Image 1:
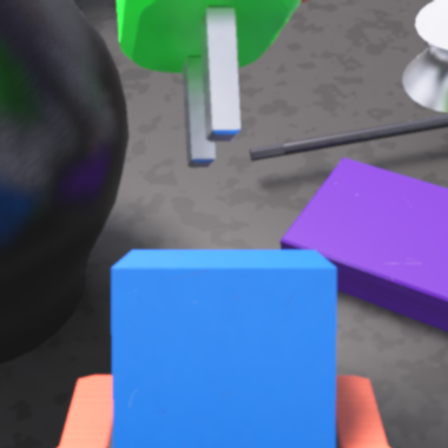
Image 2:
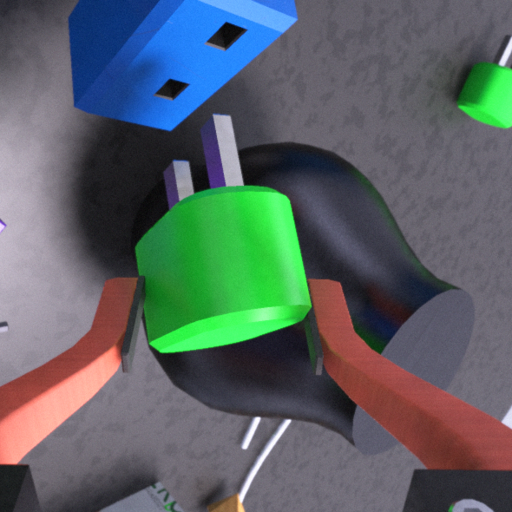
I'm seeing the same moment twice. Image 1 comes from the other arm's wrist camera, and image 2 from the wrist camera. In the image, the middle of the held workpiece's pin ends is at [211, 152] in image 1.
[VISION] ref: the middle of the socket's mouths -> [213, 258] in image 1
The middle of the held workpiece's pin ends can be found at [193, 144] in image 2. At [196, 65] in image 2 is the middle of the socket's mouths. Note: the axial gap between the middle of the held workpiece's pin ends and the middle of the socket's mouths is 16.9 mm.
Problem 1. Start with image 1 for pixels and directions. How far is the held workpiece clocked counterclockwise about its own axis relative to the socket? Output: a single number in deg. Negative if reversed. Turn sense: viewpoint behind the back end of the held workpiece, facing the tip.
9.9

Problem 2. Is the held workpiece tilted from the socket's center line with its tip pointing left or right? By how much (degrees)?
3.0 degrees right

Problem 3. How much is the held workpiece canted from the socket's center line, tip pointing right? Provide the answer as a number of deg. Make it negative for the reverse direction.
3.0

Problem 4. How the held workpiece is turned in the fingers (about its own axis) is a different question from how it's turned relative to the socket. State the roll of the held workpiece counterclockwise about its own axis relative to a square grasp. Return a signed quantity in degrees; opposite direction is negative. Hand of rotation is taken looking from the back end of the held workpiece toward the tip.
-26.4

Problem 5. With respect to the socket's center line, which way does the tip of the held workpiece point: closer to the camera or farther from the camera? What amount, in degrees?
0.3 degrees farther

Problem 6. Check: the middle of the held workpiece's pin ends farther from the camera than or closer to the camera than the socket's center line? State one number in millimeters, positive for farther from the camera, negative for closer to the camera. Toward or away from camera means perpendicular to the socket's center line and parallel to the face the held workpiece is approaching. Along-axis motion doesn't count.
5.3

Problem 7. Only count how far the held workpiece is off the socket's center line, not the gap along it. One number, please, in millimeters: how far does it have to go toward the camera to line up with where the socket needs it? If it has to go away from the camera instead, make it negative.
+5.3 mm

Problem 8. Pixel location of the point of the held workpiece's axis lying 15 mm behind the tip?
[206, 56]

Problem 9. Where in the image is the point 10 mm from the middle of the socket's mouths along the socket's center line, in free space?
[213, 192]

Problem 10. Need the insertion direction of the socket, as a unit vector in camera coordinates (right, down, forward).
[0.00, 1.00, 0.06]

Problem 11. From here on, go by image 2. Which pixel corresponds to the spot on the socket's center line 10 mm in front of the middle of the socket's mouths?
[201, 105]

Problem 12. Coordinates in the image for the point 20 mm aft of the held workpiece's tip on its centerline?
[208, 229]

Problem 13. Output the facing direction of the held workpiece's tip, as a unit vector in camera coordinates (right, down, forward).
[-0.17, -0.96, 0.23]

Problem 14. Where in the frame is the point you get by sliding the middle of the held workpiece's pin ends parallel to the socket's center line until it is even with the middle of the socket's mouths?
[185, 77]

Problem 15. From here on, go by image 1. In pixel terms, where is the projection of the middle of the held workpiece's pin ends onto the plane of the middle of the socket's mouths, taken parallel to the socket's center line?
[211, 259]
